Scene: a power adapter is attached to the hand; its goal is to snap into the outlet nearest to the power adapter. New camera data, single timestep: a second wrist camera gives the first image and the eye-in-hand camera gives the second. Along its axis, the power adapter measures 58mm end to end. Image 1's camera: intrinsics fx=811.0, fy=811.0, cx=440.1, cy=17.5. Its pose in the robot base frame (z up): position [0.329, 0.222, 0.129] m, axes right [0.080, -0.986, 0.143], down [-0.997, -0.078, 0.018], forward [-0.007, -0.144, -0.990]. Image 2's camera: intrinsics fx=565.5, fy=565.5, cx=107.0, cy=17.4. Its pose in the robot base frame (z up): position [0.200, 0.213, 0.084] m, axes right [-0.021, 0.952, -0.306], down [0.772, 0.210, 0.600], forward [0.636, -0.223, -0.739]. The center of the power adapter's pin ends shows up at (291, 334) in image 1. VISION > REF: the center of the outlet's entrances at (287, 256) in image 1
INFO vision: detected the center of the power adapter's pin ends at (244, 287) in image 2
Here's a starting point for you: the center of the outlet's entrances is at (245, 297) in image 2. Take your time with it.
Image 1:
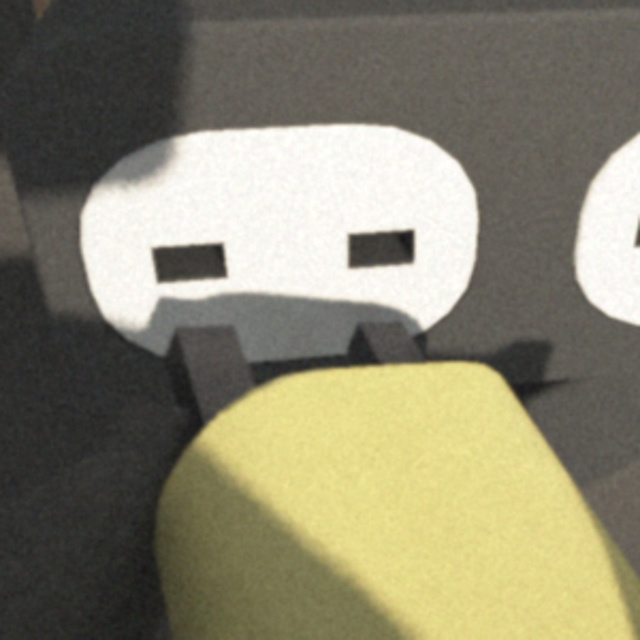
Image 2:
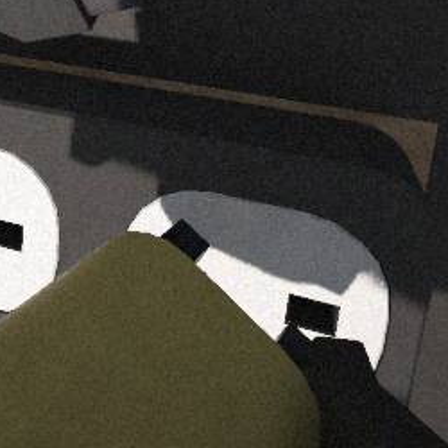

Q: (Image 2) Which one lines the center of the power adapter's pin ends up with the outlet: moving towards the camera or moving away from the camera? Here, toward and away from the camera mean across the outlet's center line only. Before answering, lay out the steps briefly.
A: Image 2: leading end at (244, 287), outlet at (245, 297)
Image 1: leading end at (291, 334), outlet at (287, 256)
Let g be the gap along the axis, d the offset away from image 2's camera, and s the offset to the right in image 2
s ≈ -0.3 mm
In image 2 it looks -1.4 mm out along the axis: 0.58 g + 0.81 d = -1.4
In image 1 it looks 8.6 mm out along the axis: 0.7 g - 0.71 d + 0.05 s = 8.6
Solving: g = 6.1 mm, d = -6.1 mm
Answer: away
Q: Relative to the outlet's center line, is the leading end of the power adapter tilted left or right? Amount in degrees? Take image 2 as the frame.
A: 19° right
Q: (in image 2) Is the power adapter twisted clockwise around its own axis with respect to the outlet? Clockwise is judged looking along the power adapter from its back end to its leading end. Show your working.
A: Across its leading end, its midline runs from (178, 224) to (320, 360)
Matched to the outlet, that would run from (169, 251) to (334, 331)
So it's rolled about 24° clockwise
Answer: yes
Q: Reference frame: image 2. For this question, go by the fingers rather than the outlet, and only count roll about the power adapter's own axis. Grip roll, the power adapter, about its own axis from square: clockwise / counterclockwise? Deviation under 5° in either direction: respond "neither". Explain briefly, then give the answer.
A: Across its leading end, its midline runs from (178, 224) to (320, 360)
Square in the fingers, that would run from (169, 250) to (333, 332)
So it's rolled about 23° clockwise
Answer: clockwise
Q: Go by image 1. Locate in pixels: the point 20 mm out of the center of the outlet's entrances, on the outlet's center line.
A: (282, 409)
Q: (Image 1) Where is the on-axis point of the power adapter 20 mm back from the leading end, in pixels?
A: (358, 487)
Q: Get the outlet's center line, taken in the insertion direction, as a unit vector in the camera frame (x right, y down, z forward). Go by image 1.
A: [-0.14, -0.48, 0.87]
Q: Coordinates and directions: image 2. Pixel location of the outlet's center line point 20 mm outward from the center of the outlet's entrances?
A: (233, 387)
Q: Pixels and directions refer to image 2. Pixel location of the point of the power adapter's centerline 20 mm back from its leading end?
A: (181, 364)
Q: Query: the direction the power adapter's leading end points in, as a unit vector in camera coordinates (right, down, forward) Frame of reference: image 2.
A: [0.61, -0.14, 0.78]
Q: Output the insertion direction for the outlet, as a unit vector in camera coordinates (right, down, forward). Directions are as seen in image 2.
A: [0.31, -0.17, 0.94]
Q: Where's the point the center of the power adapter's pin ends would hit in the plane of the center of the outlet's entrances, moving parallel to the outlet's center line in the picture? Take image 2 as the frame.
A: (247, 265)
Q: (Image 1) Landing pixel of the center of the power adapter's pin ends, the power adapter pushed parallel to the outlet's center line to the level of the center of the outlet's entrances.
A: (292, 293)
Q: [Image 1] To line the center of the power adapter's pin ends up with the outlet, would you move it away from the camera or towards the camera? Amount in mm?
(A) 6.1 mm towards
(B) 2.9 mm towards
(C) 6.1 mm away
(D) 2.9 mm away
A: A
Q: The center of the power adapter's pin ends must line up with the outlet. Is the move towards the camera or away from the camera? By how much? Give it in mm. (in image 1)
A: 6.1 mm towards
